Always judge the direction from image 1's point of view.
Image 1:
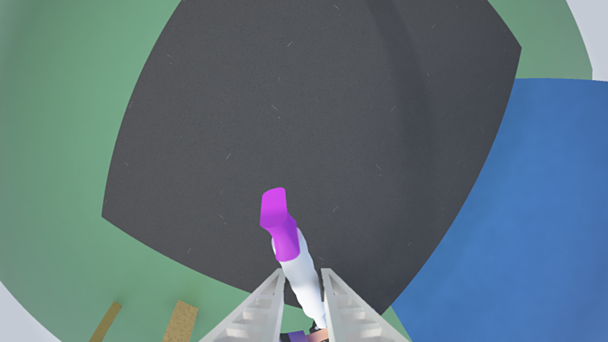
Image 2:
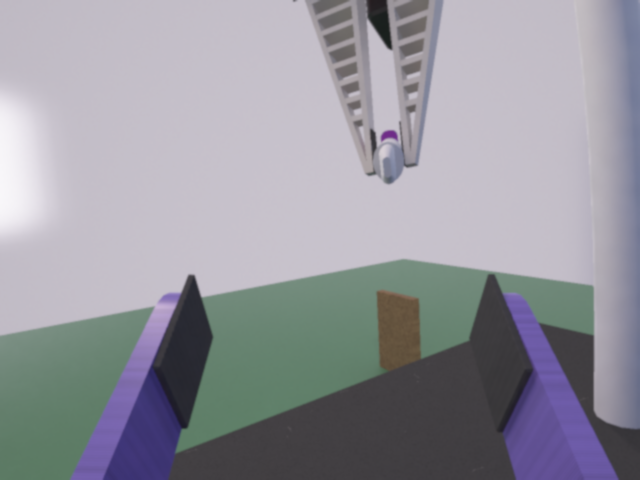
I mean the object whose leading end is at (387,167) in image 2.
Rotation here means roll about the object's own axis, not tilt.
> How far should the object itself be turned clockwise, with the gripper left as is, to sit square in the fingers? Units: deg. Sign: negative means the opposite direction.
+6.9
